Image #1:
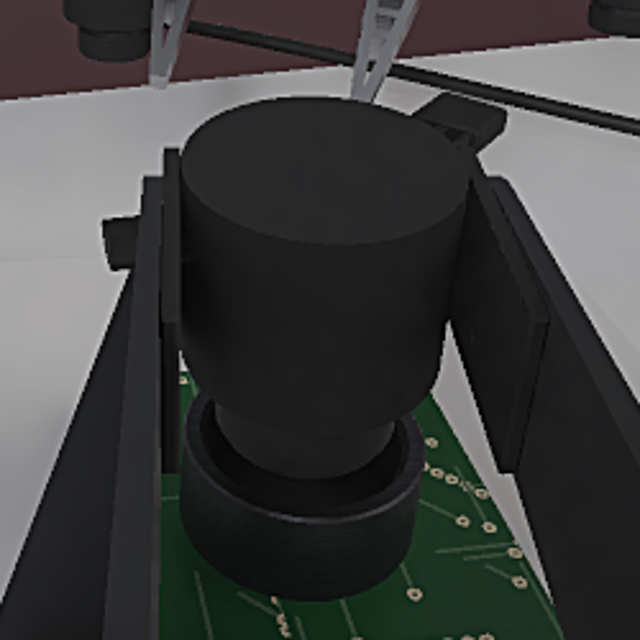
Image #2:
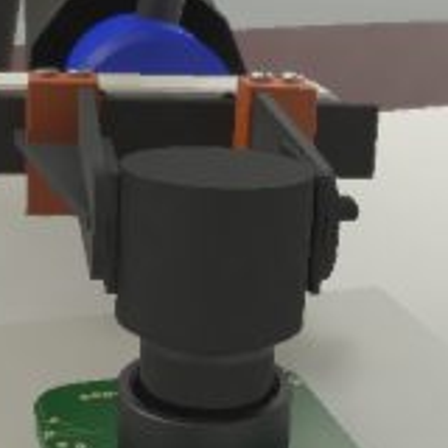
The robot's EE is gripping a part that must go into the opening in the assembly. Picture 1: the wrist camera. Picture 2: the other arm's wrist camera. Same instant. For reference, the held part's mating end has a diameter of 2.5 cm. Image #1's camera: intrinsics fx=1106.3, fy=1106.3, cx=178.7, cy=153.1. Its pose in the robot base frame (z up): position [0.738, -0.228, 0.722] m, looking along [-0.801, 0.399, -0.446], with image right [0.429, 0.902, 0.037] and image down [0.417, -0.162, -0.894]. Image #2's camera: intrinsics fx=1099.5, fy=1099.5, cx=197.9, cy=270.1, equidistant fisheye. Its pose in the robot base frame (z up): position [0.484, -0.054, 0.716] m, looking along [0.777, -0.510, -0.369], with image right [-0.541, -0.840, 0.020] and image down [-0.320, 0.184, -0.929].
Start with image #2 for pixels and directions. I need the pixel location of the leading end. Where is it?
[205, 382]
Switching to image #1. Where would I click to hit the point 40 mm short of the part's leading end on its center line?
[322, 171]
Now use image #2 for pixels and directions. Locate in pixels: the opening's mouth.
[204, 381]
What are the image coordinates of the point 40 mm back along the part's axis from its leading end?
[216, 173]
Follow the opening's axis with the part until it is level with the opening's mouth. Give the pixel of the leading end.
[205, 387]
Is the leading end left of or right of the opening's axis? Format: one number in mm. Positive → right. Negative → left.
0
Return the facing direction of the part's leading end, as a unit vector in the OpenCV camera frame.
[-0.05, 0.95, 0.30]
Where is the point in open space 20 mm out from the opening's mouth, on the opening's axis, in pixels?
[207, 284]
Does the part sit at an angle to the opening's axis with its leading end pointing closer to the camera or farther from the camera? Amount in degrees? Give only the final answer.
closer, 4 deg
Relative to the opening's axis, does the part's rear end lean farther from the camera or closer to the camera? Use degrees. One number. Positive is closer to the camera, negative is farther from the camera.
-4
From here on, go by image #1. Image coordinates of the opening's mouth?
[303, 431]
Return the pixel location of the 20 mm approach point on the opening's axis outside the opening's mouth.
[317, 311]
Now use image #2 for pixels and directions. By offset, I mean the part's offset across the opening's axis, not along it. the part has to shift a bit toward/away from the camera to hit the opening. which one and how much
away, 2 mm
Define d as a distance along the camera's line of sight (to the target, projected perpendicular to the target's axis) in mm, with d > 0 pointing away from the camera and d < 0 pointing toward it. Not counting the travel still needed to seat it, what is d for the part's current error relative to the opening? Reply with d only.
-2
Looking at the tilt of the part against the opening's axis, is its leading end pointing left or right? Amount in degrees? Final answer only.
left, 1 deg
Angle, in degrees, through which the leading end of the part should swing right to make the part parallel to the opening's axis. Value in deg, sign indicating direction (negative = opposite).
+1
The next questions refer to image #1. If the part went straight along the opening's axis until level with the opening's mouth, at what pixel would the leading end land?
[302, 420]
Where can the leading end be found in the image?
[303, 414]
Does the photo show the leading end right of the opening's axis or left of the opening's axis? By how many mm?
0 mm
